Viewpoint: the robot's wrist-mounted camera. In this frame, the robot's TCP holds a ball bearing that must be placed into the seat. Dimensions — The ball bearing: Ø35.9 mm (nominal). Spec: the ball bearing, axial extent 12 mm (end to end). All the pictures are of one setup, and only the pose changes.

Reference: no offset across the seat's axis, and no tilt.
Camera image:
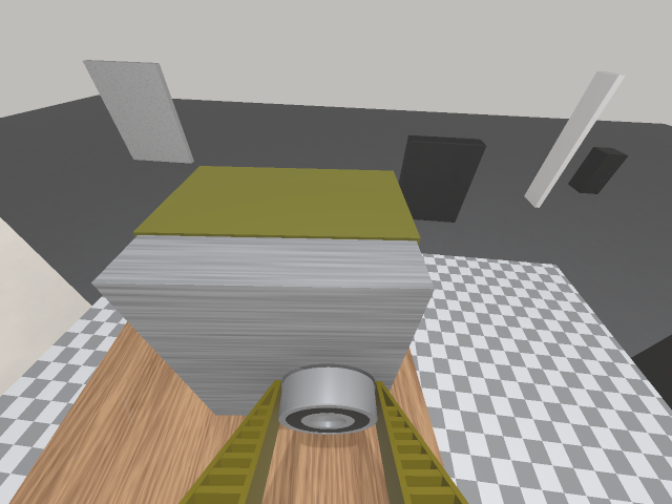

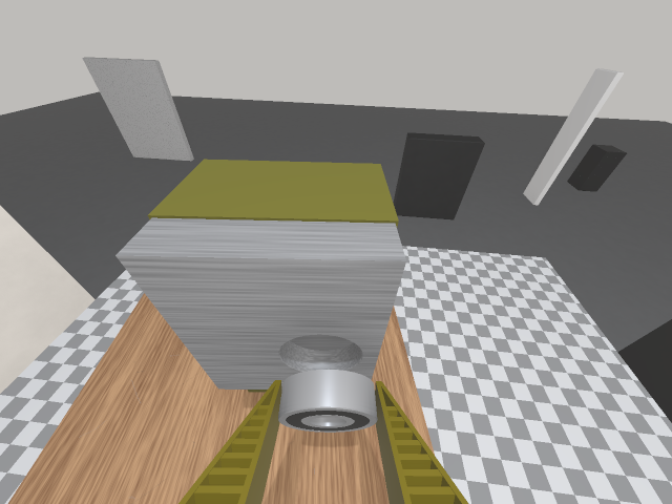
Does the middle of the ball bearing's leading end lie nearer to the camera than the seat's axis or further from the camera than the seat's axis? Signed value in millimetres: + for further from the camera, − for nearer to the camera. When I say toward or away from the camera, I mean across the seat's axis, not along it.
-3
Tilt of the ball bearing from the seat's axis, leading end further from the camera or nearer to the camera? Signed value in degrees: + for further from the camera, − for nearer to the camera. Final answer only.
-2
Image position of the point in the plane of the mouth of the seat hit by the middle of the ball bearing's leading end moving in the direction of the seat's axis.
x=329, y=353

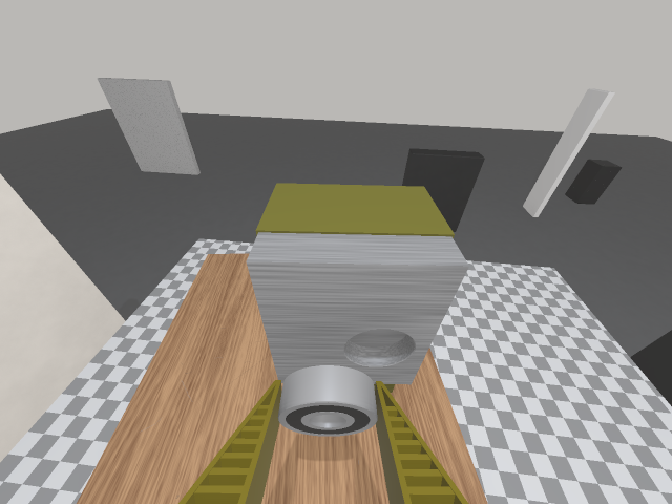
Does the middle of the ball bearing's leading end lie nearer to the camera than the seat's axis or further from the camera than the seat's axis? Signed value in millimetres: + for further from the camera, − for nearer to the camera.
-19
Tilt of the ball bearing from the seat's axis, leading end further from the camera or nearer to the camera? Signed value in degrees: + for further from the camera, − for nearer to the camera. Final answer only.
0
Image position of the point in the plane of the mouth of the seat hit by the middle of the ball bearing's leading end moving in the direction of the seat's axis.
x=329, y=330

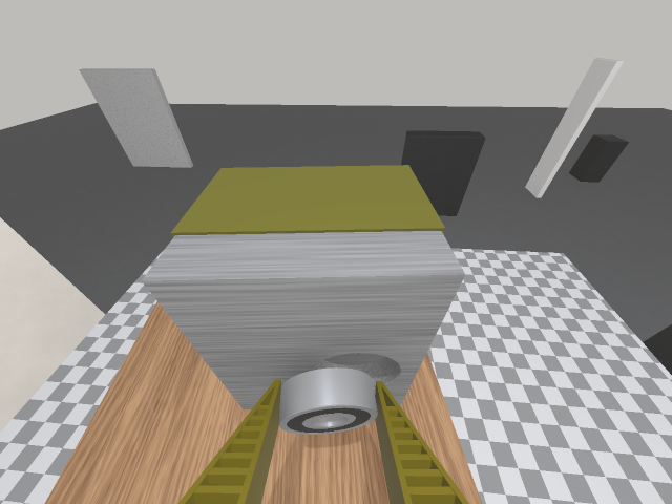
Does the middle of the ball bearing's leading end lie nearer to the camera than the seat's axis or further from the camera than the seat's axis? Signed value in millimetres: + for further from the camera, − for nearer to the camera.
-1
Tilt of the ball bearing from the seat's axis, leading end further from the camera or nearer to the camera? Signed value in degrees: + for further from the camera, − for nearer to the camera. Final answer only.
-1
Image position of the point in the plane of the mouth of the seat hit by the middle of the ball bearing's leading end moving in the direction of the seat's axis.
x=327, y=374

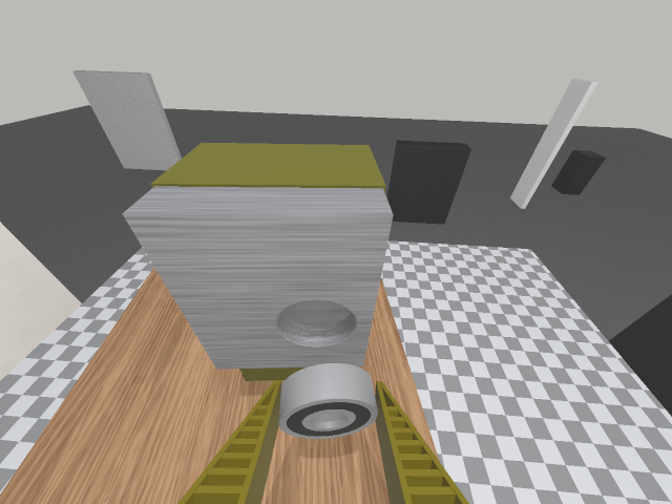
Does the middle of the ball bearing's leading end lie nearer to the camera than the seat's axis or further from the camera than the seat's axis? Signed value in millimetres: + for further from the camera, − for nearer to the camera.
5
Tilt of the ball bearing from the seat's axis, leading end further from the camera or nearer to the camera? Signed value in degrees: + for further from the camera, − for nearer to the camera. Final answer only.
3
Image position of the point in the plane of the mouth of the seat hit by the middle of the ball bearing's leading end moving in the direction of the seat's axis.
x=326, y=331

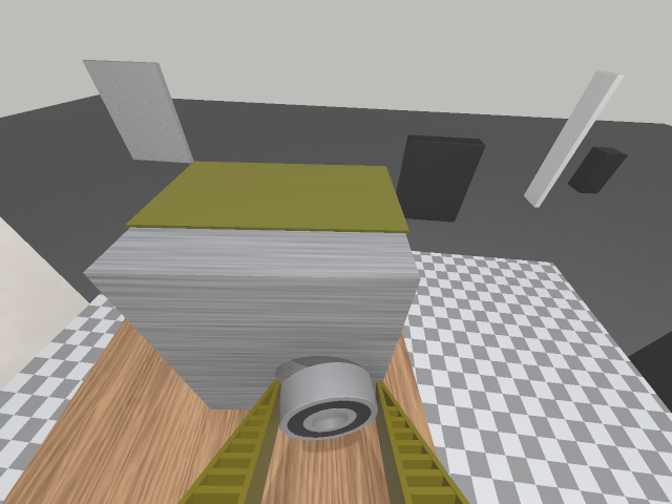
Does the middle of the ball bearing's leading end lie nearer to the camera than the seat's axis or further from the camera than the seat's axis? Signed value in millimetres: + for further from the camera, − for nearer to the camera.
1
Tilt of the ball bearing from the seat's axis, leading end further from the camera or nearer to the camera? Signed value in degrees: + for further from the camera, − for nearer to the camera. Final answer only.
6
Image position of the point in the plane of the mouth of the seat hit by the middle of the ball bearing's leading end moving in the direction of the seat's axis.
x=326, y=379
